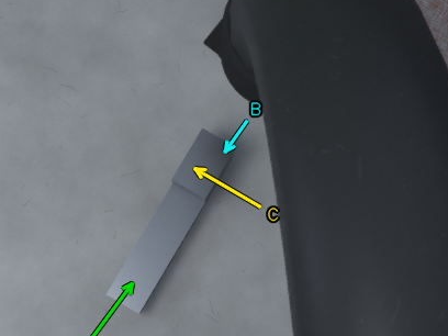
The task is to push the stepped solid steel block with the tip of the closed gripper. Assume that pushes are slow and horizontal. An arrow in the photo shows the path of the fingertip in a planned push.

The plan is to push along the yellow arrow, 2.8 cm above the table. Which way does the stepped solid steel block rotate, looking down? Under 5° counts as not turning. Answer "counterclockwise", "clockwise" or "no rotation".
counterclockwise
